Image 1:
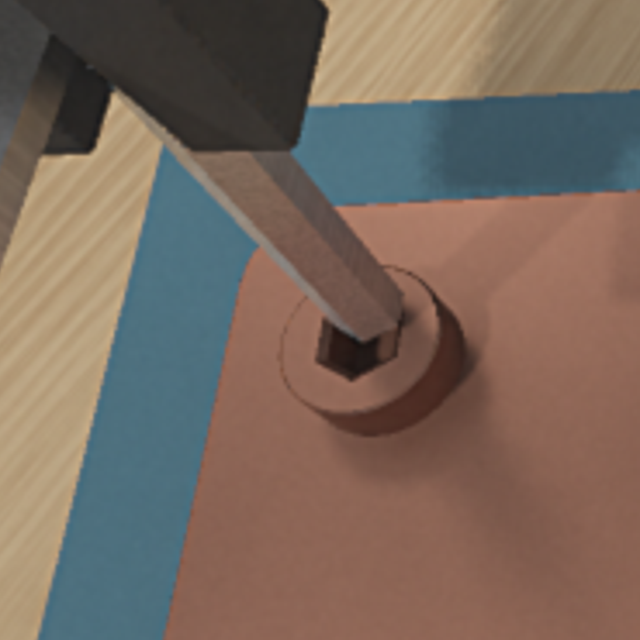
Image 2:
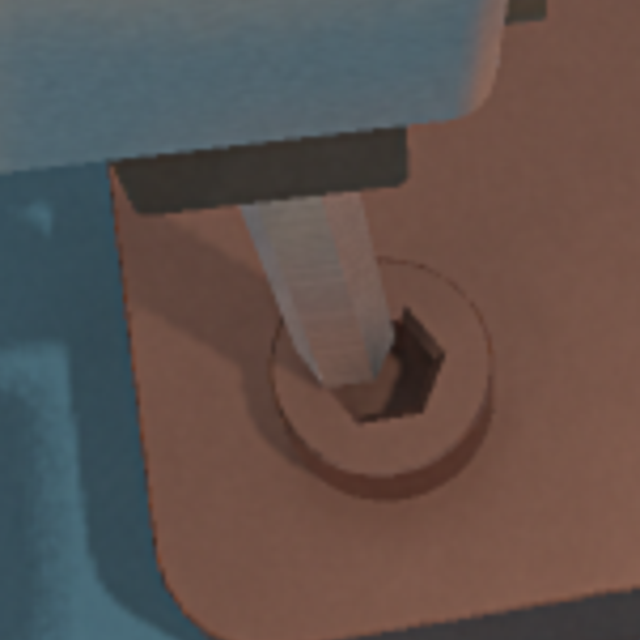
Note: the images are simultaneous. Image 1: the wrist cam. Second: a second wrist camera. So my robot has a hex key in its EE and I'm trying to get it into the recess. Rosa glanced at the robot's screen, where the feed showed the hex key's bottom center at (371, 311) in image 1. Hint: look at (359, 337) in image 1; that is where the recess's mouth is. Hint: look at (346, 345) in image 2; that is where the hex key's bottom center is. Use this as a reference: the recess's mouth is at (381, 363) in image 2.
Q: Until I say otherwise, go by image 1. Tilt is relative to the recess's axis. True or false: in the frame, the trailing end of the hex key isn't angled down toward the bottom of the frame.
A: True

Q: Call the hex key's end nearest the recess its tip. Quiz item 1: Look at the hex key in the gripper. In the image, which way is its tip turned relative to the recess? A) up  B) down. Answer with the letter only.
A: B

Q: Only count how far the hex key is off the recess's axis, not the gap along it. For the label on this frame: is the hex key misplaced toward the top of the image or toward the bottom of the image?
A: Top

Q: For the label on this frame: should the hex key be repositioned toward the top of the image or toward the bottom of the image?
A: Bottom

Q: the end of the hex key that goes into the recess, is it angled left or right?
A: left

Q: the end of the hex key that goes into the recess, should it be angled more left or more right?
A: right

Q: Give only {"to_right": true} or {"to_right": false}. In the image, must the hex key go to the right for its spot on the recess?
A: {"to_right": false}

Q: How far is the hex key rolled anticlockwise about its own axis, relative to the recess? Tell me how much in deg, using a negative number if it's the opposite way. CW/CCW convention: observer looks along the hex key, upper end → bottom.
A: -2.3
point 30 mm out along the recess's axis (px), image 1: (261, 251)
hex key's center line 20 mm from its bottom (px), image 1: (317, 249)
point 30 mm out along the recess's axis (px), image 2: (359, 245)
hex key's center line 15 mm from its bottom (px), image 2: (326, 284)
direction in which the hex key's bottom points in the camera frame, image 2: [0.05, 0.33, 0.94]
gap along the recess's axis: 1.7 mm
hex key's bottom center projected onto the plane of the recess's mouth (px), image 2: (347, 351)
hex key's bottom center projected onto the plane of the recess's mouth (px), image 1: (376, 315)
